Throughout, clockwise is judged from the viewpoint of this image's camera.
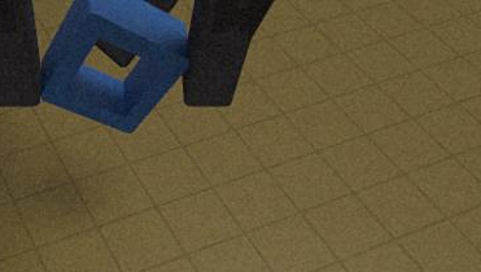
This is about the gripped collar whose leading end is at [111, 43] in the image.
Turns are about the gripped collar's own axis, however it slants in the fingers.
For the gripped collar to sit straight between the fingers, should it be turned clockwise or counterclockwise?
counterclockwise
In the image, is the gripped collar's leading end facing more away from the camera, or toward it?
away
